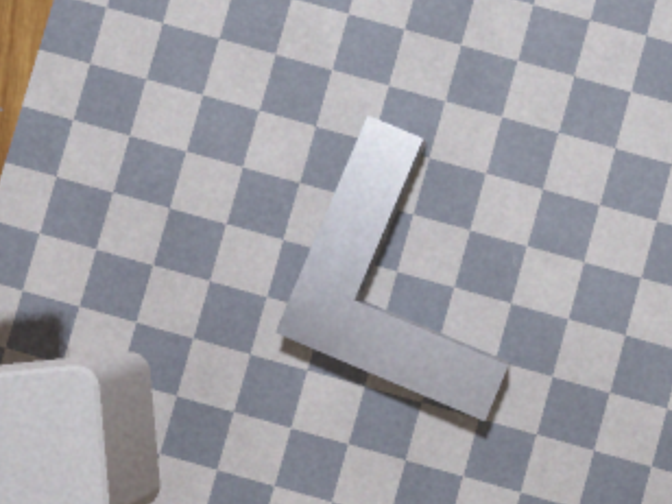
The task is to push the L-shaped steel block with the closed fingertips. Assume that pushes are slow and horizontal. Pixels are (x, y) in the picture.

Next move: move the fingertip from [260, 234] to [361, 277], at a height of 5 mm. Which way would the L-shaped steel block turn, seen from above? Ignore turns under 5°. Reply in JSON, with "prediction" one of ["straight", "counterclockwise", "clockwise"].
{"prediction": "straight"}
